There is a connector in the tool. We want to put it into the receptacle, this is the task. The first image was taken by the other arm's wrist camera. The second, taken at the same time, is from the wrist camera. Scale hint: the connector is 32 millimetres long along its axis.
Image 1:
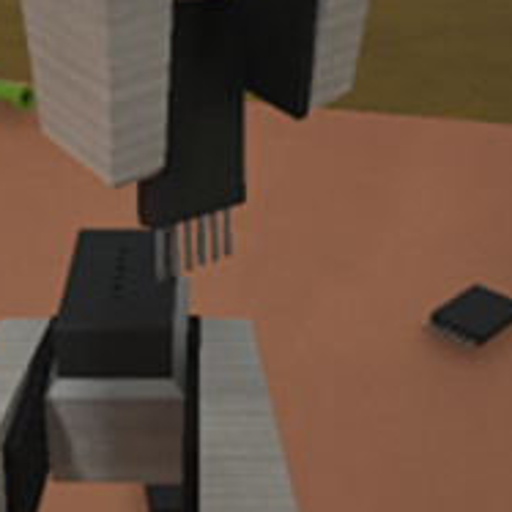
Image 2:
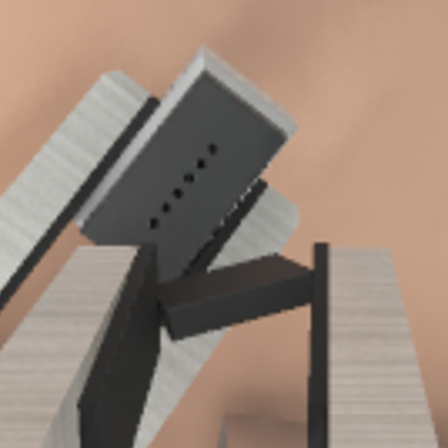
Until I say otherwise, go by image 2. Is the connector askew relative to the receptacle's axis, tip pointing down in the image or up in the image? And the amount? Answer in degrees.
down, 10 degrees

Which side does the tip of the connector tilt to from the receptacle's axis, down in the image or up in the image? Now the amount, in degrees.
down, 10 degrees

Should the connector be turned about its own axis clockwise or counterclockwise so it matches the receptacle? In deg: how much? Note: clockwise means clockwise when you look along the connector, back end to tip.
counterclockwise, 39 degrees

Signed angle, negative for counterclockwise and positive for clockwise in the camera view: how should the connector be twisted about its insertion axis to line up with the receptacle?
-39°

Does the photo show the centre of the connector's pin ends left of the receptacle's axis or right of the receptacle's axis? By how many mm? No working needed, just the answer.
right, 3.5 mm

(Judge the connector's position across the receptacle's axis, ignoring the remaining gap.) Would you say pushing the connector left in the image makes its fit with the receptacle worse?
No

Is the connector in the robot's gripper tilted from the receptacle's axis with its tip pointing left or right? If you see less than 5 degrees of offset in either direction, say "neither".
left

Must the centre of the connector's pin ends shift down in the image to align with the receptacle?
no

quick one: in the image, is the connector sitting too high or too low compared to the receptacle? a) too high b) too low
b

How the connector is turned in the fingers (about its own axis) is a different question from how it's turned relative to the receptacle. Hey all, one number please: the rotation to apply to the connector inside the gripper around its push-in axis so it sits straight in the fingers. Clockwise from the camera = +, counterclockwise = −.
14°

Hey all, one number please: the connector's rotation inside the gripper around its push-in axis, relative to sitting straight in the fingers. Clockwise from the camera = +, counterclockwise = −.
-14°
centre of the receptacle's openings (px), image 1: (120, 272)
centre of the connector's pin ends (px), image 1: (195, 267)
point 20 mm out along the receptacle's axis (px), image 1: (114, 128)
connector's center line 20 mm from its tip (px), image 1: (191, 104)
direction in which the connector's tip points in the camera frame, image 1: [0.02, 0.97, 0.25]
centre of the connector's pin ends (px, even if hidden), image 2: (211, 278)
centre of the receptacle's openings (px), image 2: (183, 186)
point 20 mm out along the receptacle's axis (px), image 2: (179, 219)
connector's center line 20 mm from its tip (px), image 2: (229, 293)
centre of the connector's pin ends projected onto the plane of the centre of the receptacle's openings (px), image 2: (211, 269)
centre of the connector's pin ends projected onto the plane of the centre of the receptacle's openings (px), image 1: (195, 298)
